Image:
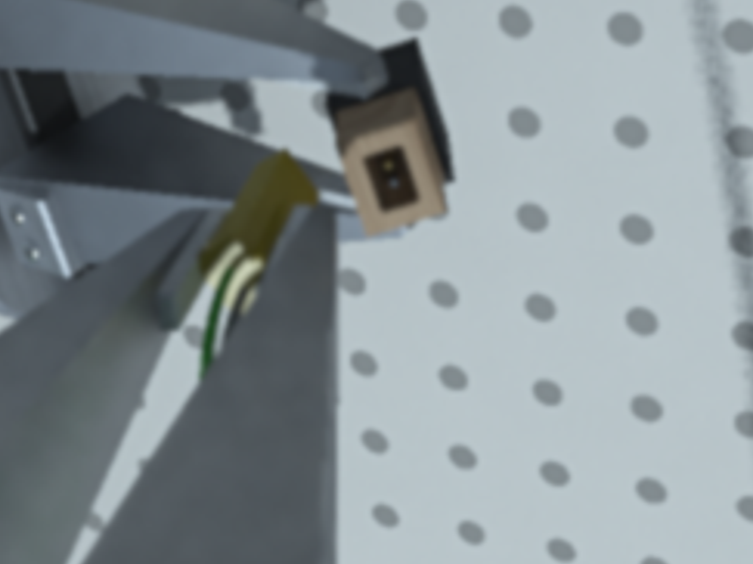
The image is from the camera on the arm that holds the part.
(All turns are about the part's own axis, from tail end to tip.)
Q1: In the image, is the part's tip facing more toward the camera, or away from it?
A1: Away
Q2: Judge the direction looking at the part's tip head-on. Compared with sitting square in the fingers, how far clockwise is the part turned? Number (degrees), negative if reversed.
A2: 32
